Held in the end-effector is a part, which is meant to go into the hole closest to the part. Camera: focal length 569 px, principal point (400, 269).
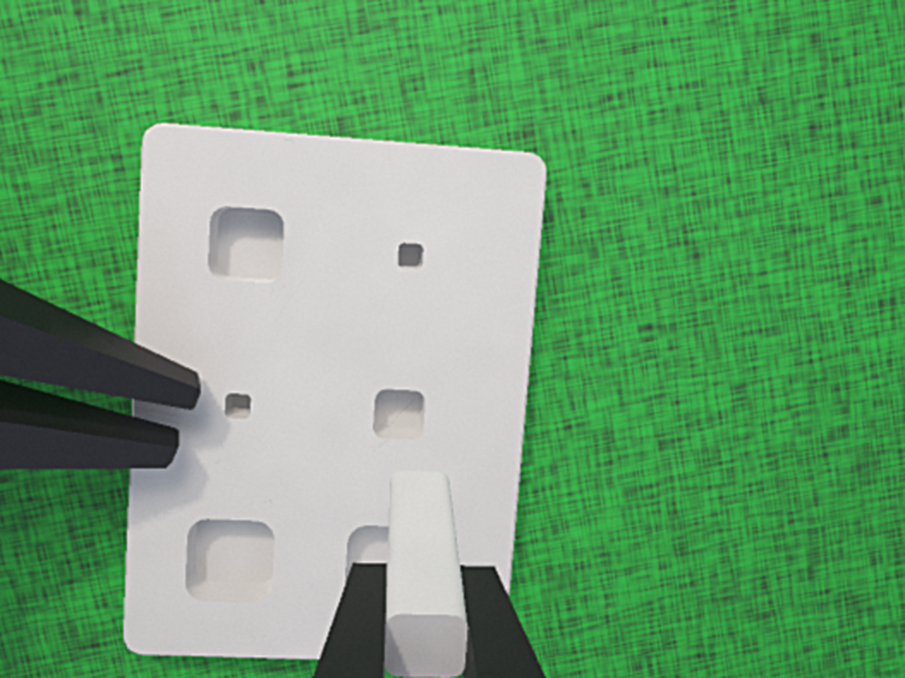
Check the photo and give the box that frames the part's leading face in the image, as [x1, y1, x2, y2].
[389, 470, 450, 521]
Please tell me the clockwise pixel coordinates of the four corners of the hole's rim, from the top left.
(375, 388), (426, 390), (422, 440), (372, 437)
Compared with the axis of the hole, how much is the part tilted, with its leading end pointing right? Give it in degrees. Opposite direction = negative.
+5
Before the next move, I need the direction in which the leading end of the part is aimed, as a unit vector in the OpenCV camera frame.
[0.00, -0.28, 0.96]
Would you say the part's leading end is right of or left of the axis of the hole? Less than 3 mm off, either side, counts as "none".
none
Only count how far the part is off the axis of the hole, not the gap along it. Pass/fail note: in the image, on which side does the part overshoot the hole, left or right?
Right
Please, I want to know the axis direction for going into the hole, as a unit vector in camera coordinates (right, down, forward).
[-0.05, -0.07, 1.00]
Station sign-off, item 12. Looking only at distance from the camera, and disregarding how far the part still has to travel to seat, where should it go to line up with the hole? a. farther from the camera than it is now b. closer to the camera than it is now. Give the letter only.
b
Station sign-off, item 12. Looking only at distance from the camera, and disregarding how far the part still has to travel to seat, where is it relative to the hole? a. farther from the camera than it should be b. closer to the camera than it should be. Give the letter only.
a
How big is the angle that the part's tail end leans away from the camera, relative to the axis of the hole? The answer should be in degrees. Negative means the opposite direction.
+11
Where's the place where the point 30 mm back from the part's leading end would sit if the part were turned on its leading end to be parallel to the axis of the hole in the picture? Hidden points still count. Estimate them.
(432, 571)
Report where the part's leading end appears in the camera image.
(419, 496)
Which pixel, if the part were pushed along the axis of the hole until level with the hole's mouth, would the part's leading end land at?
(407, 431)
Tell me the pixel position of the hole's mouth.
(399, 414)
